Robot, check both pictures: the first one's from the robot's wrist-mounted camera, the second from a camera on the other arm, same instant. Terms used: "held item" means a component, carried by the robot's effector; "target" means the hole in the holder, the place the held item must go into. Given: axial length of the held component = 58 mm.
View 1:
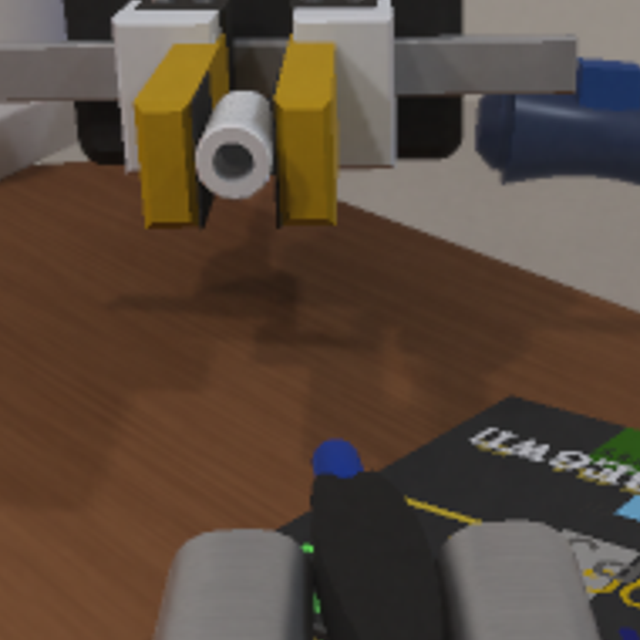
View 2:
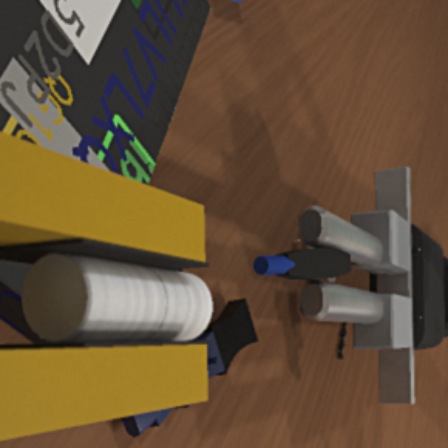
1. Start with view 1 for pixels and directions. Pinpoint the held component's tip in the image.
(335, 461)

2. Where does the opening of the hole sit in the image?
(233, 163)

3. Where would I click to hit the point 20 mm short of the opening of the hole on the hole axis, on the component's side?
(223, 195)

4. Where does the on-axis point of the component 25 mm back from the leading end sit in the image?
(359, 533)

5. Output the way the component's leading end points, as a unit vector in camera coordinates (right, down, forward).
[-0.17, -0.32, 0.93]

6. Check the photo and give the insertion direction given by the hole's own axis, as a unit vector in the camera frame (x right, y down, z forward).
[-0.06, -0.43, 0.90]

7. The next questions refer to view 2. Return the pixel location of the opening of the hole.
(184, 306)

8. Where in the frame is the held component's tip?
(260, 265)

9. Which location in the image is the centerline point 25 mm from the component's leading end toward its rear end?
(302, 264)

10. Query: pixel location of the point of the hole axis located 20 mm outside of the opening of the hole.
(240, 310)

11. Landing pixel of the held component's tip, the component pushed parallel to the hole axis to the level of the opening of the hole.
(92, 226)

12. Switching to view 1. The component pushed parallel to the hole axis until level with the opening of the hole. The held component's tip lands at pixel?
(339, 284)

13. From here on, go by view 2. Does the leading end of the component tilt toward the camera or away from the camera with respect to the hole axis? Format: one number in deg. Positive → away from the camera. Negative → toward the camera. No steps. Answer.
5

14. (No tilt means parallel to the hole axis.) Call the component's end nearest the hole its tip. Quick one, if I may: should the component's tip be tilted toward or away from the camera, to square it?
Toward

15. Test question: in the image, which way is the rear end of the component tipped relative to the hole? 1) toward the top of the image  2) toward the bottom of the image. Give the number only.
1

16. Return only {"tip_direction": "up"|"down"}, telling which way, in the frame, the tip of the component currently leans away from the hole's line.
{"tip_direction": "down"}

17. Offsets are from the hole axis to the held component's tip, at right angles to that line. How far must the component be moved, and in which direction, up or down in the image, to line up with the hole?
11 mm down

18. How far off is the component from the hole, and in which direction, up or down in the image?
11 mm up

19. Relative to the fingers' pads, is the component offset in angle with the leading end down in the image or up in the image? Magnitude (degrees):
Down, 6°

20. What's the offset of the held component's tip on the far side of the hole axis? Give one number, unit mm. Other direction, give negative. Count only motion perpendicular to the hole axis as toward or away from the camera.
22

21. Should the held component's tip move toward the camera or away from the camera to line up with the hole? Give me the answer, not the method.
Toward

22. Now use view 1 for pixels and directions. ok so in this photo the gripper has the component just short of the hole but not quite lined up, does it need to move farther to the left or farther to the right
farther to the left

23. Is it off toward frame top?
No

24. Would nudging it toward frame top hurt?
No
